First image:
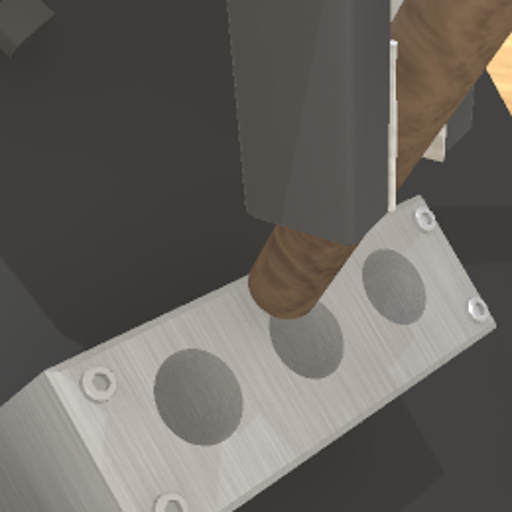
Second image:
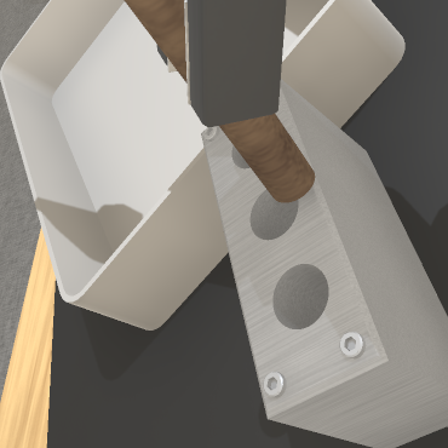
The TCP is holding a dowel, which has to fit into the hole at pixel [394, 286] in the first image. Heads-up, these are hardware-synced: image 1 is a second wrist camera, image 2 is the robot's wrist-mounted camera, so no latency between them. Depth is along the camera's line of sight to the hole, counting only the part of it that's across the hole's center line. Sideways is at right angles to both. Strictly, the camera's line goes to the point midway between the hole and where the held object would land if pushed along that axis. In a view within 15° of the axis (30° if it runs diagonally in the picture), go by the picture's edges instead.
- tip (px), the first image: [283, 286]
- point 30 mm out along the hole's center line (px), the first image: [504, 221]
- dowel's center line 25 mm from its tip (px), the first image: [333, 209]
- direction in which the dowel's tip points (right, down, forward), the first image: [-0.35, 0.47, 0.81]
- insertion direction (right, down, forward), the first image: [-0.59, 0.37, 0.72]
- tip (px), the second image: [292, 183]
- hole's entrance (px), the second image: [299, 295]
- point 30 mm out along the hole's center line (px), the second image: [217, 255]
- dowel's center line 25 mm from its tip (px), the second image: [246, 118]
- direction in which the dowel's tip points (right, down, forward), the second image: [0.53, 0.65, 0.54]
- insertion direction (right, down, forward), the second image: [0.68, 0.42, 0.60]
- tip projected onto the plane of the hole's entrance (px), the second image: [299, 188]
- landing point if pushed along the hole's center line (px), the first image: [273, 293]
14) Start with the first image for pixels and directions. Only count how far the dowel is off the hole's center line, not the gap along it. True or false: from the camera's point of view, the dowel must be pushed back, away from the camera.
True
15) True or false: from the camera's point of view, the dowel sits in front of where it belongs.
True
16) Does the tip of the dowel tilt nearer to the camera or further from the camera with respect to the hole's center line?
further
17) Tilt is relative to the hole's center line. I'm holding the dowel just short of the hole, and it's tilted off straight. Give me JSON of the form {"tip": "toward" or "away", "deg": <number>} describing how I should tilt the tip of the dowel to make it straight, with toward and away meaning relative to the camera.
{"tip": "toward", "deg": 10}
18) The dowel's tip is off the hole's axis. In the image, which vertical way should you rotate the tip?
Up
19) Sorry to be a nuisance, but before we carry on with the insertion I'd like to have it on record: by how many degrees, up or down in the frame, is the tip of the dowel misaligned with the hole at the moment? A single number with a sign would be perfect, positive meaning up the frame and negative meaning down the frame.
-12°
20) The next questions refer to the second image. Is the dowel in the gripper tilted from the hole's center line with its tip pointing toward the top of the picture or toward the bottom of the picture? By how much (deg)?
16° down
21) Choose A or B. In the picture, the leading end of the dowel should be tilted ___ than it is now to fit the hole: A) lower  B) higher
B
